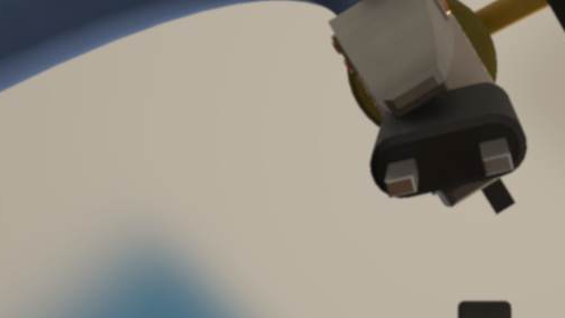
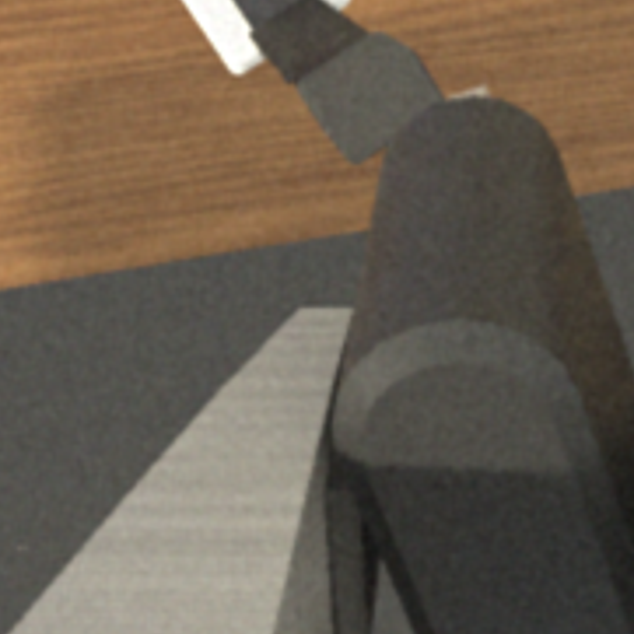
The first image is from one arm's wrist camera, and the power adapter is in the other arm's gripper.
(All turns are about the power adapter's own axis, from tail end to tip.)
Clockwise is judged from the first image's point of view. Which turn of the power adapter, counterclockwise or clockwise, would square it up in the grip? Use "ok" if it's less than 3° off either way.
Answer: Counterclockwise

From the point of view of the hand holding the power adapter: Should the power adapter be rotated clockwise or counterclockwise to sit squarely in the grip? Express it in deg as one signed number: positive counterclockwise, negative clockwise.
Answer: -18

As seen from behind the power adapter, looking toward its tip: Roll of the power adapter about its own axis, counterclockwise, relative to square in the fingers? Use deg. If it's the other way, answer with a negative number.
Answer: 18

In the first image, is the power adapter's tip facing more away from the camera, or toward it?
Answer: Toward
